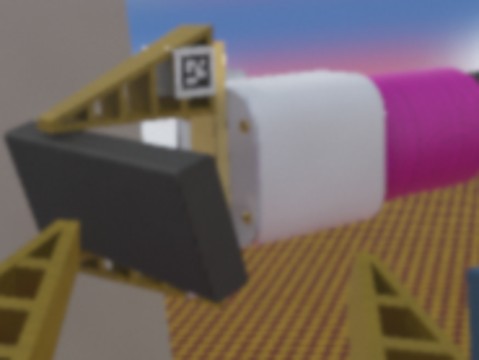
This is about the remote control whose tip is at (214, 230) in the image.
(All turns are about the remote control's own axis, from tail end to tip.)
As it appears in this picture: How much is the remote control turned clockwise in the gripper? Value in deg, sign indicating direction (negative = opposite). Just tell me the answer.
-15.7
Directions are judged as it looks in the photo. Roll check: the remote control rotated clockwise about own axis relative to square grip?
No
